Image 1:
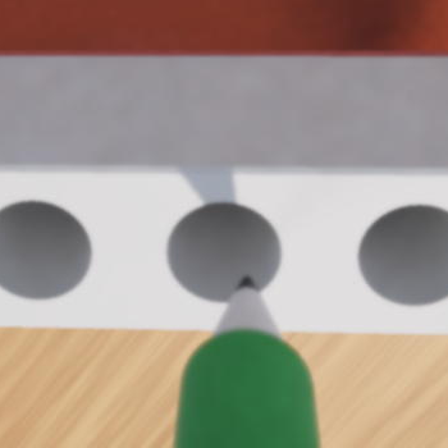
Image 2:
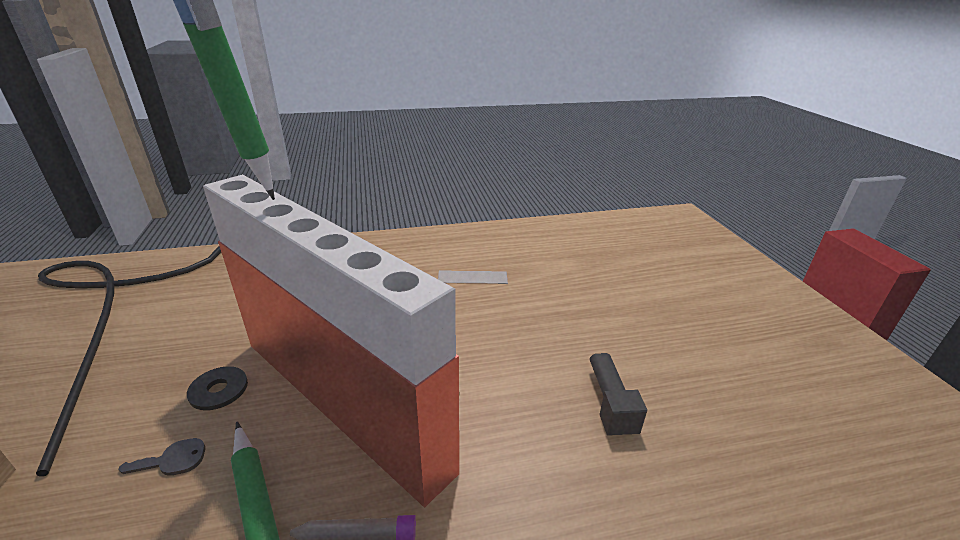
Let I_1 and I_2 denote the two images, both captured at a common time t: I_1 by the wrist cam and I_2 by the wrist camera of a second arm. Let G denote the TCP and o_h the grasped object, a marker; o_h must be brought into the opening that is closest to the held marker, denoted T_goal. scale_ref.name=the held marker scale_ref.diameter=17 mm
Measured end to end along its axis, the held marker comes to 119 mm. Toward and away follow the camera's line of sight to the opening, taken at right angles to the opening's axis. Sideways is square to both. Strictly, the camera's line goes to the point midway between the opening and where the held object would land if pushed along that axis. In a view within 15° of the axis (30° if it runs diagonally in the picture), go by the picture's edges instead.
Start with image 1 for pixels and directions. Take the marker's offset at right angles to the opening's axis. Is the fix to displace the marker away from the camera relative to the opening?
No
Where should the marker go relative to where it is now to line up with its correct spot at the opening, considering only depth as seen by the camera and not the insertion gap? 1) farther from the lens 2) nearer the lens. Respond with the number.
2
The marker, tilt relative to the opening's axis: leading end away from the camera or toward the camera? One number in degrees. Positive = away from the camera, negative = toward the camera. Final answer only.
10
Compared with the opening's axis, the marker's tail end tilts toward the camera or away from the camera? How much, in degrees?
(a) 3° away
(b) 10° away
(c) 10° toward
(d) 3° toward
c
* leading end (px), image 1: (247, 280)
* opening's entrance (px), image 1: (223, 253)
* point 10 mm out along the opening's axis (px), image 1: (225, 289)
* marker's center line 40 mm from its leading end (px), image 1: (246, 418)
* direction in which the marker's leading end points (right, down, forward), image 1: [0.11, -0.14, 0.98]
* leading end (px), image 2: (273, 199)
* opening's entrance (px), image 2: (277, 210)
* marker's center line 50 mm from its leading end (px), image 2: (244, 127)
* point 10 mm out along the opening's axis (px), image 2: (274, 196)
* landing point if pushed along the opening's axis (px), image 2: (275, 208)
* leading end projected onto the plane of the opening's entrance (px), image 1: (245, 256)
